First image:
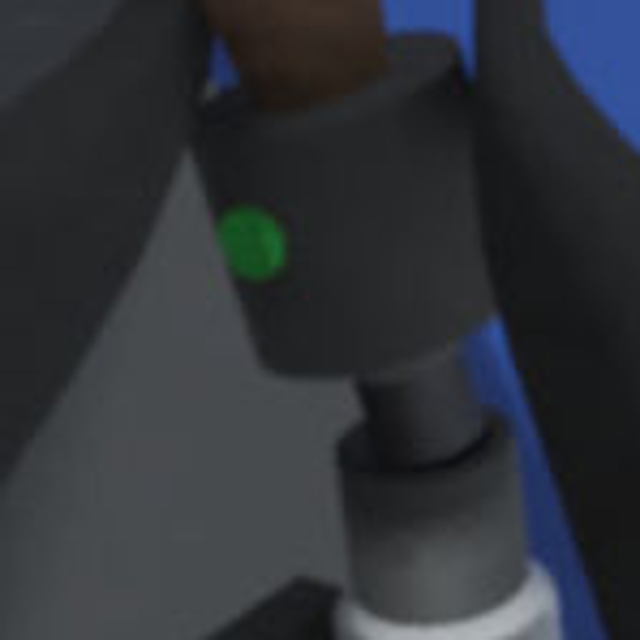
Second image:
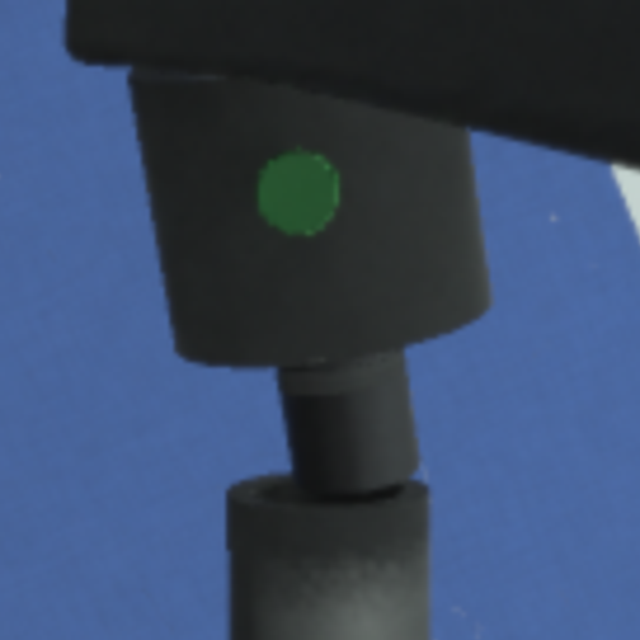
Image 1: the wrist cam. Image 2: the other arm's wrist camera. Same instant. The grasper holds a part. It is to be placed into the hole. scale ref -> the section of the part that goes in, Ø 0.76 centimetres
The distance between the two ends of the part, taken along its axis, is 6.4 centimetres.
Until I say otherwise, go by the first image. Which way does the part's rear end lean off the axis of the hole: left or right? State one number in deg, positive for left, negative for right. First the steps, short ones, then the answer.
Tip at (430,437)
20 mm back along its center line: (344,158)
If it were straight, that would be at (394,150)
The difference has a component of 50.7 px left
At about 15.54 px/mm, that's 50.7 / 15.54 = 3.3 mm
Its rear end leans asin(3.3 / 20) = 9° that way, so its tip points right
=> 9
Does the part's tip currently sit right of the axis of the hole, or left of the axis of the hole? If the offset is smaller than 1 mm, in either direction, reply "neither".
neither
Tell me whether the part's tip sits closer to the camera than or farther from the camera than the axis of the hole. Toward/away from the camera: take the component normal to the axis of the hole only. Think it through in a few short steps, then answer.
The first image: tip at (430,437), hole at (423,439)
The second image: tip at (357,474), hole at (328,489)
Let g be the gap along the axis, d the offset away from the first image's camera, and s the offset to the right in the first image
s ≈ 0.5 mm
In the first image it looks 0.1 mm out along the axis: 0.9 g + 0.44 d = 0.1
In the second image it looks 1.8 mm across the axis (right is positive): -0.63 d + 0.78 s = 1.8
Solving: g = 1.2 mm, d = -2.2 mm
=> closer
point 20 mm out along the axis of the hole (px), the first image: (387,157)
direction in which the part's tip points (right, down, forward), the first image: [0.27, 0.95, 0.17]
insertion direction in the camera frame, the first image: [0.11, 0.98, 0.19]
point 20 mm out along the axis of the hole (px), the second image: (324,151)
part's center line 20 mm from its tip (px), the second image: (305,140)
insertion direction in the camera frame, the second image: [0.00, 0.98, 0.20]
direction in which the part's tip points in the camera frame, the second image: [0.14, 0.95, 0.28]
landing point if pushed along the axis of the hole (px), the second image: (358,494)
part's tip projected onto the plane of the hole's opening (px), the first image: (433,453)
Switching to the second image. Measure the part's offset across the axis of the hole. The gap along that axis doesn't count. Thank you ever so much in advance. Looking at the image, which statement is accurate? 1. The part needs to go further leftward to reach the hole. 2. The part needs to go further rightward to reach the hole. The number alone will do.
1
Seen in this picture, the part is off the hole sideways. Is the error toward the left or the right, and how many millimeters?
Toward the right, 1.8 mm
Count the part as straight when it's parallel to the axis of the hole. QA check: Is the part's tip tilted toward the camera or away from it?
The tip is tilted 5° away from the camera.
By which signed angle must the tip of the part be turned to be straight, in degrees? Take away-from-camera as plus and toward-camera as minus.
-5°
